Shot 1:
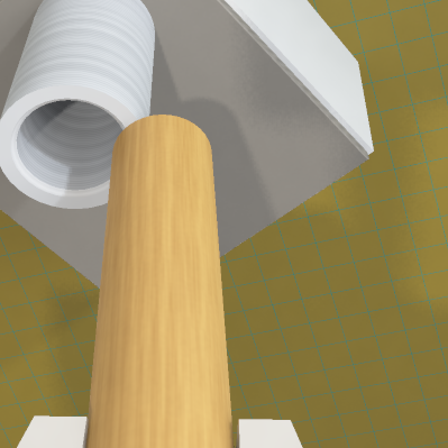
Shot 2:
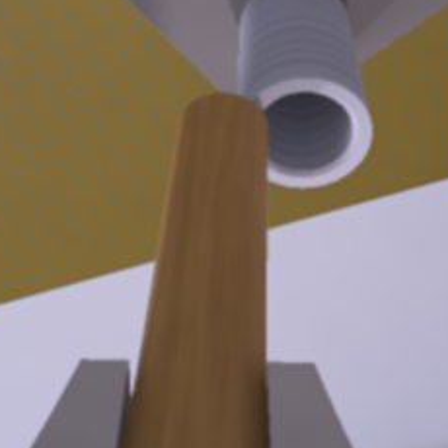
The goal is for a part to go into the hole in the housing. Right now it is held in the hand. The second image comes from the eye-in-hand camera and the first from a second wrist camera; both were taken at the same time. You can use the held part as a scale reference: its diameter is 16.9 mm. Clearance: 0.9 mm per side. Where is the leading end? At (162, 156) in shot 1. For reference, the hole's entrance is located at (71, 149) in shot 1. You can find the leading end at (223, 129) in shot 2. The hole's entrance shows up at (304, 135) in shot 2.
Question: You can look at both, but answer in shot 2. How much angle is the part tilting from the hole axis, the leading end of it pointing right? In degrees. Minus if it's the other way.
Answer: 1

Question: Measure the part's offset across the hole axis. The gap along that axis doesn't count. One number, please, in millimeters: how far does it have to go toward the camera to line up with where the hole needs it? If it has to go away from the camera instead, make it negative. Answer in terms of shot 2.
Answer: -1.9 mm

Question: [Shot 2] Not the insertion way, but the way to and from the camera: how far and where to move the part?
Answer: 1.9 mm farther from the camera

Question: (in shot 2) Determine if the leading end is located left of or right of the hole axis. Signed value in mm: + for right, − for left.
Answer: -15.3

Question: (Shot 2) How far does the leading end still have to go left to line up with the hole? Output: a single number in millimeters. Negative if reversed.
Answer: -15.3
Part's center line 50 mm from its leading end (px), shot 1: (160, 400)
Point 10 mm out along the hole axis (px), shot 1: (64, 186)
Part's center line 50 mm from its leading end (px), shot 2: (203, 354)
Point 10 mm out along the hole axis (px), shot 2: (307, 169)
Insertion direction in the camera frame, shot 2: [0.00, -0.48, 0.88]
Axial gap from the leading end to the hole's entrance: 0.3 mm
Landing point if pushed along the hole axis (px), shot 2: (223, 128)
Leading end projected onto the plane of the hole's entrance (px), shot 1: (162, 155)
